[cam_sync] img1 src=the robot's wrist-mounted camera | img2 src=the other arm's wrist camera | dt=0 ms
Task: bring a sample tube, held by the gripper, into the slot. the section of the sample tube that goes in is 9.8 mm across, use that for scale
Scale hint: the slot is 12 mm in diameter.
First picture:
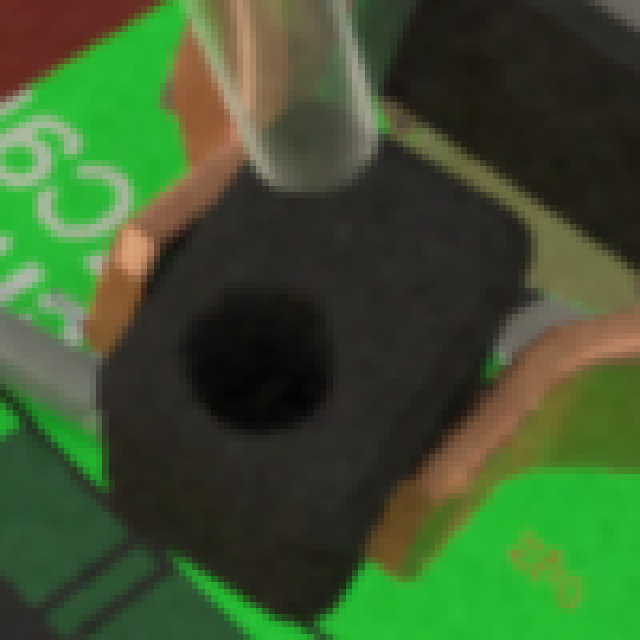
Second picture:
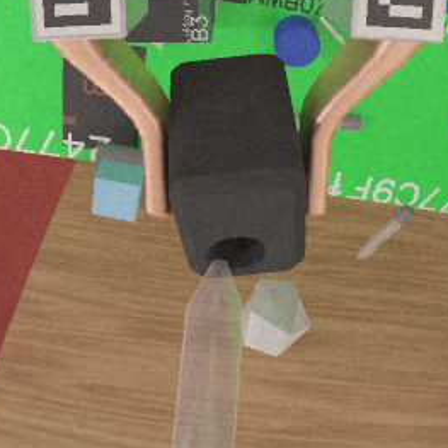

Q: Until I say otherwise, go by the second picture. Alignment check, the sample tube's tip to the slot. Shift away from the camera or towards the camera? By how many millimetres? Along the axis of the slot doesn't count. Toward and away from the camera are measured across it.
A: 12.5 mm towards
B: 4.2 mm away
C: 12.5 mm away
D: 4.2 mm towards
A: C
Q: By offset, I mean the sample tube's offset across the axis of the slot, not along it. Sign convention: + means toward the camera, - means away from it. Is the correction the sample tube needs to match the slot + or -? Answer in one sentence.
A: The correction is -.
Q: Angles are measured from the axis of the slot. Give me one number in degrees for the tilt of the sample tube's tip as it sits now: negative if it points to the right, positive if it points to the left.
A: -8°
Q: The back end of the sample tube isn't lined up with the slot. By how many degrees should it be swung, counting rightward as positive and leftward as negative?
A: +8°
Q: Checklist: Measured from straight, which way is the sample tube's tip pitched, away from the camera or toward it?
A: The tip is pitched 8° toward the camera.
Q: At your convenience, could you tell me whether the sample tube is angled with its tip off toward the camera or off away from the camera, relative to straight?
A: Toward
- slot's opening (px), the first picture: [262, 358]
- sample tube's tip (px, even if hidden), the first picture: [325, 173]
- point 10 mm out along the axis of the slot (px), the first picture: [267, 317]
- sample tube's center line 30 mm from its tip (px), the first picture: [268, 10]
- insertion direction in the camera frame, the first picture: [0.04, 0.47, 0.88]
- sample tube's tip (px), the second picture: [219, 262]
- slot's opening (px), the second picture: [237, 255]
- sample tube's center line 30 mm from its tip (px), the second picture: [204, 432]
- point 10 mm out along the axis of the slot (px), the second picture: [240, 299]
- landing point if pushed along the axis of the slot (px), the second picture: [217, 220]
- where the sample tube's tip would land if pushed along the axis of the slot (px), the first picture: [318, 216]
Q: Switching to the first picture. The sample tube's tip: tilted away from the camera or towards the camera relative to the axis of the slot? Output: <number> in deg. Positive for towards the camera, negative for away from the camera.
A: -4
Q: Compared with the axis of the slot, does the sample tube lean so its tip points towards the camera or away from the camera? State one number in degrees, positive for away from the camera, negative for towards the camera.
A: 4
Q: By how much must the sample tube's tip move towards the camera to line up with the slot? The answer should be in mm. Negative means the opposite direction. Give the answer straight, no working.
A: 12.7
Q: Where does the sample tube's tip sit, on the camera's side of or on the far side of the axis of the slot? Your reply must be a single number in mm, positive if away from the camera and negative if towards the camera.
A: 12.7
